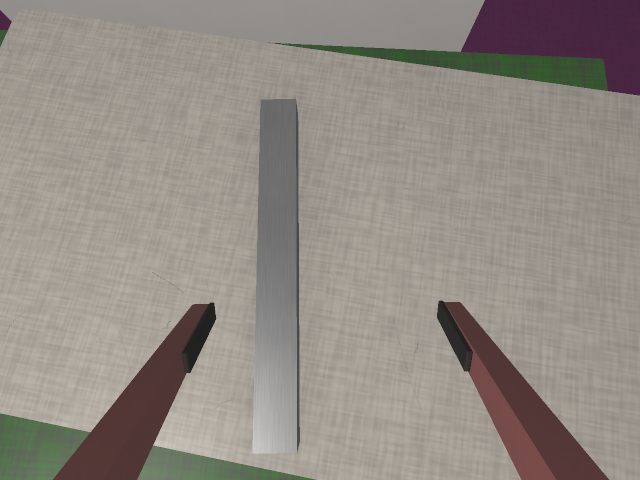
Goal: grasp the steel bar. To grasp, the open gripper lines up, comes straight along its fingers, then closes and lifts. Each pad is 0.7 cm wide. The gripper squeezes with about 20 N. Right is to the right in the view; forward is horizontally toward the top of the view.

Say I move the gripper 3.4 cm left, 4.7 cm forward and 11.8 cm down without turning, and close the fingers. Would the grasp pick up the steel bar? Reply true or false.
true

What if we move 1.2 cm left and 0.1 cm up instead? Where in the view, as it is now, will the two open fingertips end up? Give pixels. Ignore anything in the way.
(184, 310) and (406, 308)
